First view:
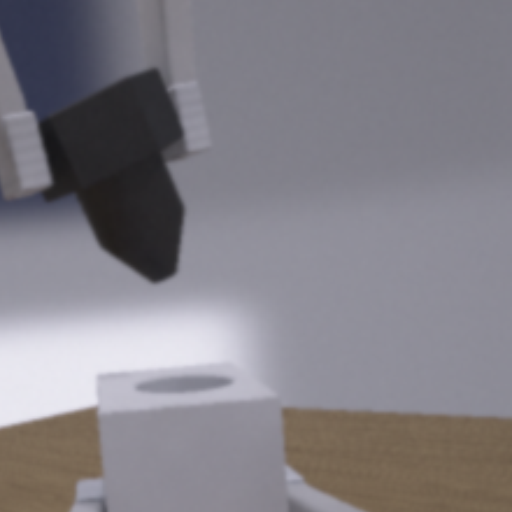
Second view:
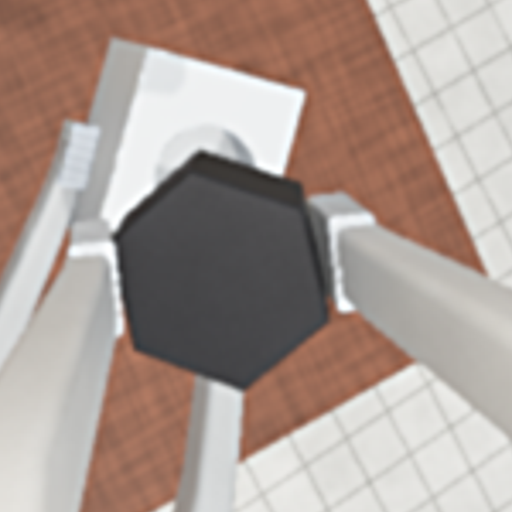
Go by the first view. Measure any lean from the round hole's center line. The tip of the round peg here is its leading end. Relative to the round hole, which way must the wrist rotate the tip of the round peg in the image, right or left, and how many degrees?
Left, 19.0 degrees
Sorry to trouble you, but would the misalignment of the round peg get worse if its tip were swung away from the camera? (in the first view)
Yes
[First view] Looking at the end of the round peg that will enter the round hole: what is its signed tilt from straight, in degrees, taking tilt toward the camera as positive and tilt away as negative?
-11.8°
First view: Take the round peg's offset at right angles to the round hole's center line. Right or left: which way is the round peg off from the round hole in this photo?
It's off to the left.
